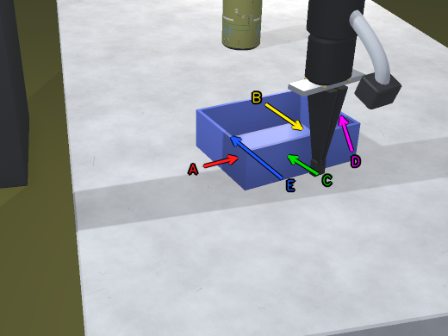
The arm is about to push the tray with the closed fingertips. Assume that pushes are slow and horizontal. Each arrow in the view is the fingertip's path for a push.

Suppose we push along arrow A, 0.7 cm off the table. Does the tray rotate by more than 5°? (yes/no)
no
